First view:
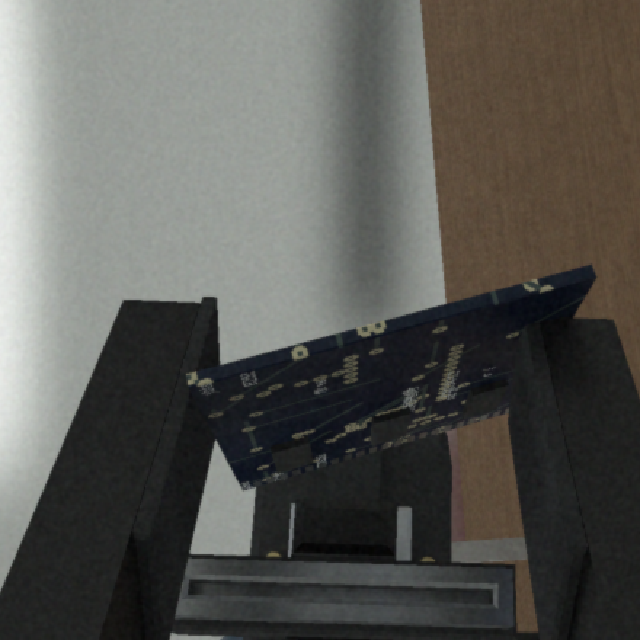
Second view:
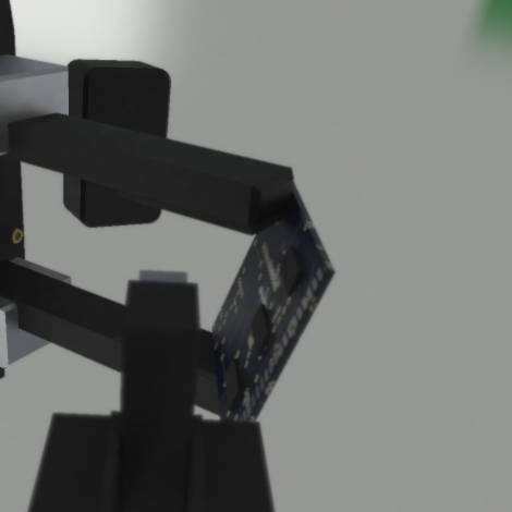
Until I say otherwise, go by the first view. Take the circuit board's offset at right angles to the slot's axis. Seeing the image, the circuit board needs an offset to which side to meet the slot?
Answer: The left
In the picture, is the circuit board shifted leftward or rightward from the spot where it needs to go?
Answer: It's shifted rightward.
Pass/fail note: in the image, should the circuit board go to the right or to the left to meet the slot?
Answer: To the left
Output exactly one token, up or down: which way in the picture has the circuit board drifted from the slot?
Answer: up
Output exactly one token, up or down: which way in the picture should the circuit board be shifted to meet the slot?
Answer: down
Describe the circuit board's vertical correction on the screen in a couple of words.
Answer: Move it down
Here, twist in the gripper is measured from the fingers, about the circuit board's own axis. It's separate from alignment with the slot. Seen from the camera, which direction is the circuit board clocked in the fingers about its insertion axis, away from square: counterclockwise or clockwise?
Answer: counterclockwise
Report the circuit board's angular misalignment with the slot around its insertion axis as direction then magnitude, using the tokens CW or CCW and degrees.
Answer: CCW 18.4
